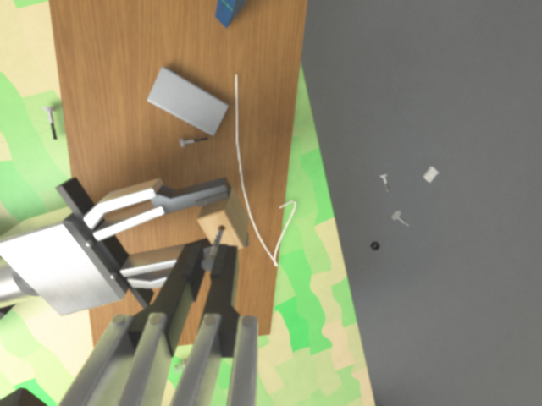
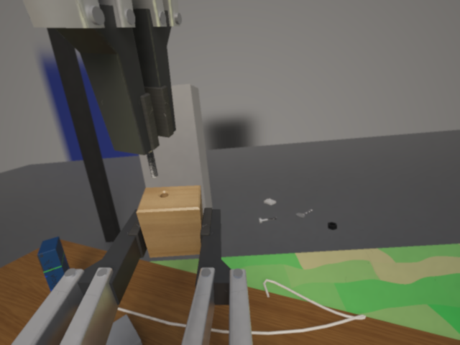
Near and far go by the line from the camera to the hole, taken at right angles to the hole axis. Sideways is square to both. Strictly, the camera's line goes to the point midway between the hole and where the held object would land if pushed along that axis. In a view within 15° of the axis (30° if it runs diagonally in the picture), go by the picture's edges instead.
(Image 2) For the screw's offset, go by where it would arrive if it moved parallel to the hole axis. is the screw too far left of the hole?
yes
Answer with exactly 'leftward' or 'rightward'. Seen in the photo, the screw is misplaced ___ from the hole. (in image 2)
leftward
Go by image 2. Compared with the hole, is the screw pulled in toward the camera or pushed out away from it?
Pushed out
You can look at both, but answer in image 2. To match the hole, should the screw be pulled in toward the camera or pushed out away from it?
Pulled in
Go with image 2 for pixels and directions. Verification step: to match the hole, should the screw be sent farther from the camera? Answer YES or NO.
NO
